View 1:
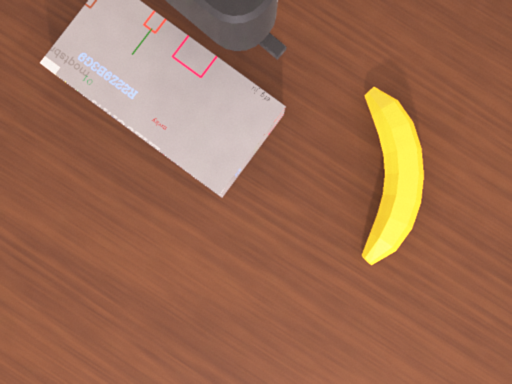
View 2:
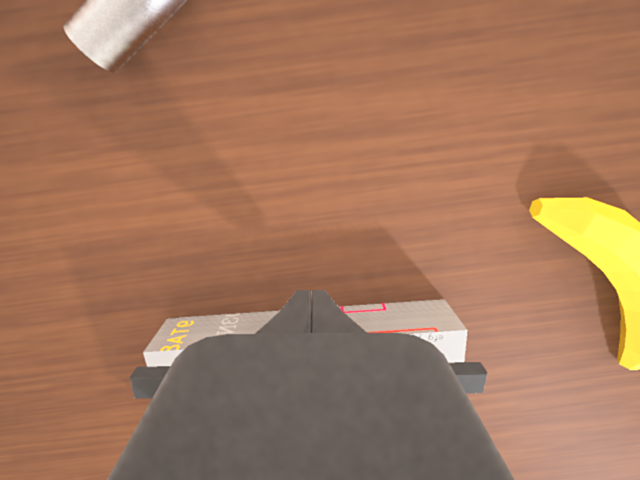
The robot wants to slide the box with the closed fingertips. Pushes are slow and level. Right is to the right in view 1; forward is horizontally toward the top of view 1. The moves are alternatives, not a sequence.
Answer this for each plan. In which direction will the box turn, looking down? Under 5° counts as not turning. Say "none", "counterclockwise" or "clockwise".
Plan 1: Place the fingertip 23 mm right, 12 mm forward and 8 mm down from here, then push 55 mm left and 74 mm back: clockwise
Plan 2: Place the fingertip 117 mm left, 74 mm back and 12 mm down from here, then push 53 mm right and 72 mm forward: clockwise
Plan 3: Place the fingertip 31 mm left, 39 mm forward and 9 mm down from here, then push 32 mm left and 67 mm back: counterclockwise
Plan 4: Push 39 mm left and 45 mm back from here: none
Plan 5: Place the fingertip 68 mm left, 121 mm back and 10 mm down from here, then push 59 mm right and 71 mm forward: counterclockwise
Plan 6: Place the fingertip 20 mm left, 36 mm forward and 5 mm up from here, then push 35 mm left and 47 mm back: counterclockwise
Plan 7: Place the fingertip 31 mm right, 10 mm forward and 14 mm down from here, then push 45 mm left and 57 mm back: clockwise
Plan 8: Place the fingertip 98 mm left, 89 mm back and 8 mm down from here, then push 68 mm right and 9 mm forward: counterclockwise
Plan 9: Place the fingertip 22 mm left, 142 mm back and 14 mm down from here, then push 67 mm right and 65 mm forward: counterclockwise
